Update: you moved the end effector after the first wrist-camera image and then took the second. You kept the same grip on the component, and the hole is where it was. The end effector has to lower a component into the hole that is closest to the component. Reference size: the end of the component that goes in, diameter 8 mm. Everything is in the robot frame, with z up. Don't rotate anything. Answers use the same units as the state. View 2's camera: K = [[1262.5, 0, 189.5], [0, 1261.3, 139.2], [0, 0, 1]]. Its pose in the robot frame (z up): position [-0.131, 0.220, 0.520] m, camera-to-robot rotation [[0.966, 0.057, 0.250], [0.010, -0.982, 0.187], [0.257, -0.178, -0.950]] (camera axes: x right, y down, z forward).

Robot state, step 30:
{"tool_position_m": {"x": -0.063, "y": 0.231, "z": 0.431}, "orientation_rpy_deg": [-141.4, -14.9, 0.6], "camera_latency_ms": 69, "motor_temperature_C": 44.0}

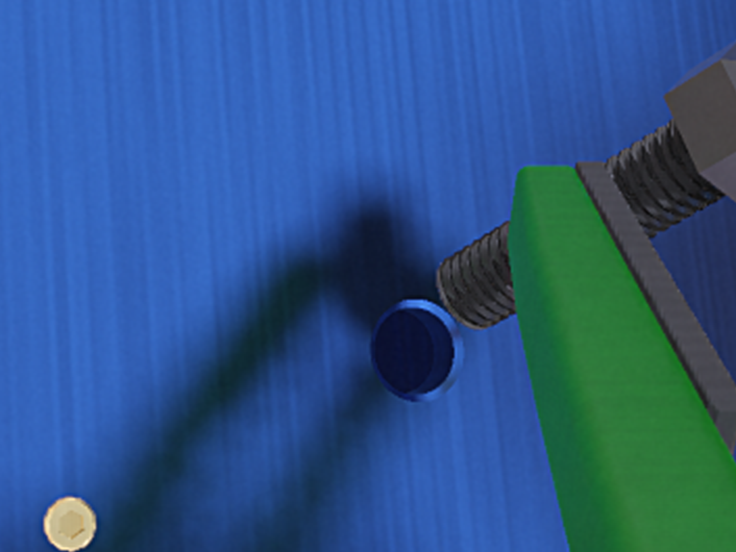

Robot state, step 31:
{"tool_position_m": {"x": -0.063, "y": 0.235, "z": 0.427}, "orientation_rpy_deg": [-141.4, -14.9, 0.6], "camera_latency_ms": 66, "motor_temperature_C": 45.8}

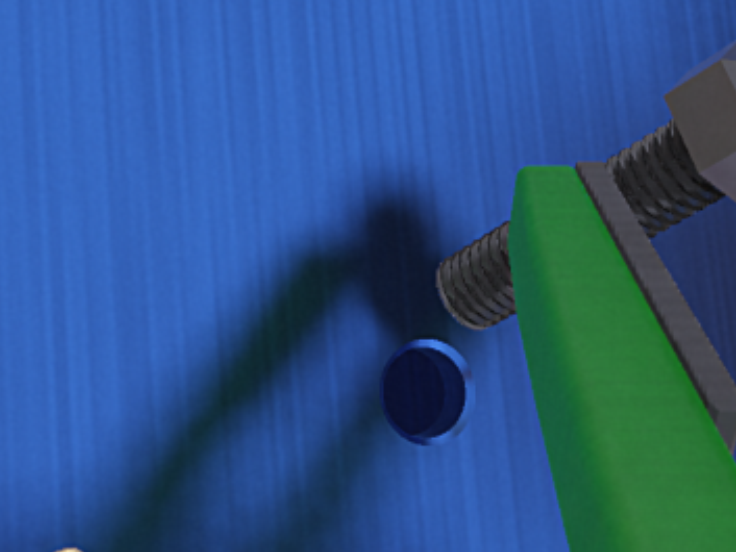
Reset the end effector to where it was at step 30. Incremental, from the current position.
{"x": 0.000, "y": -0.004, "z": 0.004}
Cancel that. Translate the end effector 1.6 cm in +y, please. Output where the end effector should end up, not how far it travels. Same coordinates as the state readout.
{"x": -0.063, "y": 0.251, "z": 0.427}
